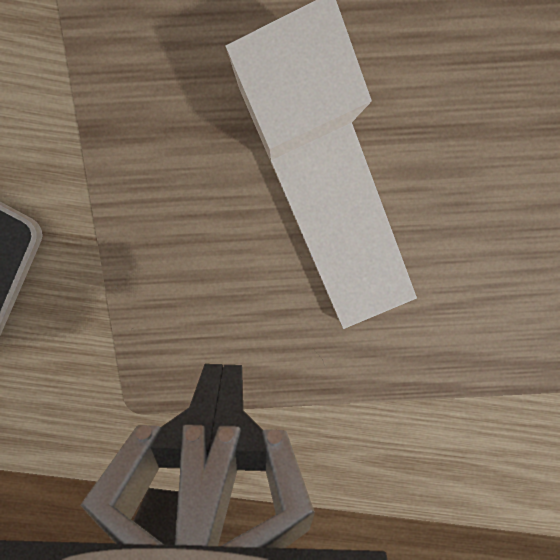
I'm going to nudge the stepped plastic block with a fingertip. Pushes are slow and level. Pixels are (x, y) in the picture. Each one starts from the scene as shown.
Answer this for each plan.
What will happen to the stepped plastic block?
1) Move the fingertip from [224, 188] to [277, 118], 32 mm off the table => It slides, and turns clockwise by about 15° (seen from above).
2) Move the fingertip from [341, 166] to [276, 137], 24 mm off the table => It slides along with almost no turn.
